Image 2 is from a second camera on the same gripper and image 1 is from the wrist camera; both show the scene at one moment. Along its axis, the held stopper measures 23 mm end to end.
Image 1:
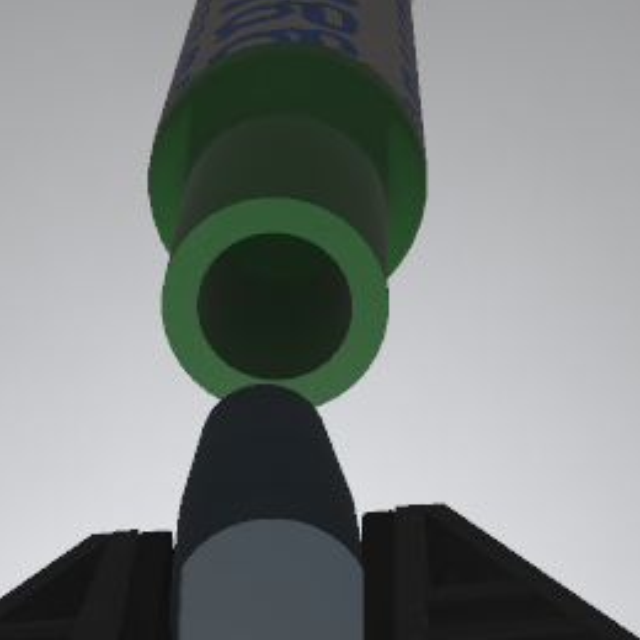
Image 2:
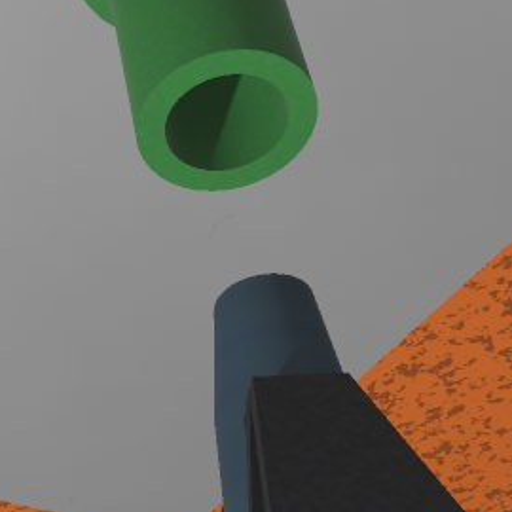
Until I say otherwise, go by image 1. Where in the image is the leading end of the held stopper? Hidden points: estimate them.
(263, 442)
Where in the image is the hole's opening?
(274, 306)
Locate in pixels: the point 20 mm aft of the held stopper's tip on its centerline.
(270, 590)
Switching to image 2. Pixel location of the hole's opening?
(226, 124)
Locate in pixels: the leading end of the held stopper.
(263, 305)
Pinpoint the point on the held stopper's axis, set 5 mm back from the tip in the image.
(272, 351)
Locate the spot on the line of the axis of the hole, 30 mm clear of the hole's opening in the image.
(287, 360)
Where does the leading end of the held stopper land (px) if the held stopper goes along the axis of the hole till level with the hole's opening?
(218, 124)
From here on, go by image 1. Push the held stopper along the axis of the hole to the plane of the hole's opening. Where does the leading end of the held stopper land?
(276, 316)
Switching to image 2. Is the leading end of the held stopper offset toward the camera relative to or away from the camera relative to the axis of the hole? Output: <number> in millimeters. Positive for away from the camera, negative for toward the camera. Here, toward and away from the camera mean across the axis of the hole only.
-0.2
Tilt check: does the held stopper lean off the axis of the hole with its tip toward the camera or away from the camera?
toward
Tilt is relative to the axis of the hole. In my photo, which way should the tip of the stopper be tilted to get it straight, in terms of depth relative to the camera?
Away from the camera
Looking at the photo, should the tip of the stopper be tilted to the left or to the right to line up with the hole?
To the left.
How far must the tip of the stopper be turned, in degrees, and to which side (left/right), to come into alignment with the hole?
3 degrees, left
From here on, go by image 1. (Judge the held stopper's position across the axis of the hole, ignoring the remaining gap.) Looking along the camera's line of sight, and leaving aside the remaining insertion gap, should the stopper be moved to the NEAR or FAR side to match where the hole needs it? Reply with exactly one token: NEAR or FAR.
NEAR
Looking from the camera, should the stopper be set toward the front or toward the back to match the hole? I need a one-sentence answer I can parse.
It should be set toward the front.
